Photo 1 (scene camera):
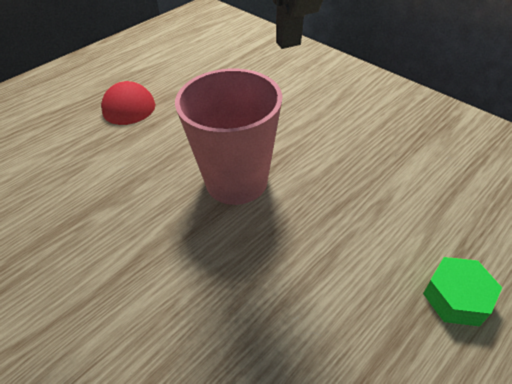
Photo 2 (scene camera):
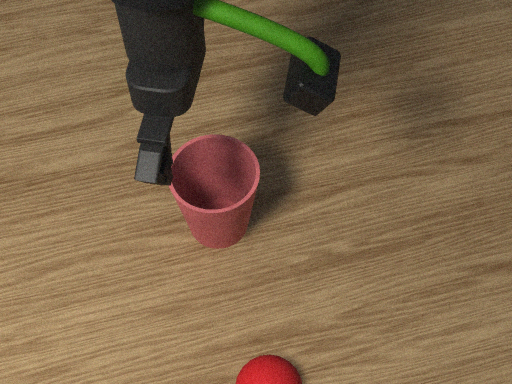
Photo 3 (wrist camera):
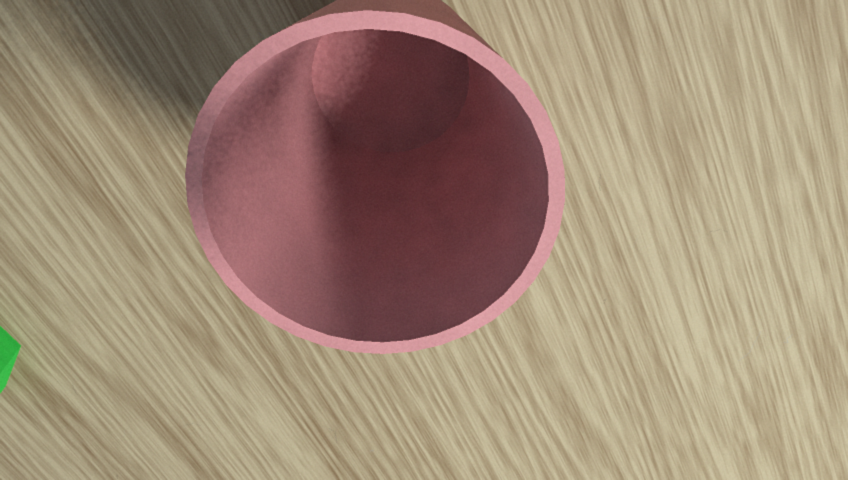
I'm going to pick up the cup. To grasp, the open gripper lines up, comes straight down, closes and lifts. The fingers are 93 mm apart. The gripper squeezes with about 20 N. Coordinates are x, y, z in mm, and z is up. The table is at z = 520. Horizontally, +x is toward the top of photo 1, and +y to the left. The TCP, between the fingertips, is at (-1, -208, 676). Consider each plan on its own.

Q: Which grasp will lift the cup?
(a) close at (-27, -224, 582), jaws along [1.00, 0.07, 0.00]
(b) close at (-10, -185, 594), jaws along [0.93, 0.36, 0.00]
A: (b)

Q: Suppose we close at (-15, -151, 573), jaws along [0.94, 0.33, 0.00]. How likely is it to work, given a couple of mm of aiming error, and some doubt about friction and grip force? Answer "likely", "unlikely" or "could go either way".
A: unlikely

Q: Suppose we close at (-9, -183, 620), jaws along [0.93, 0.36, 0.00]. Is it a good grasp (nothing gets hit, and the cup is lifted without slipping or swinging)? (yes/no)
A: no
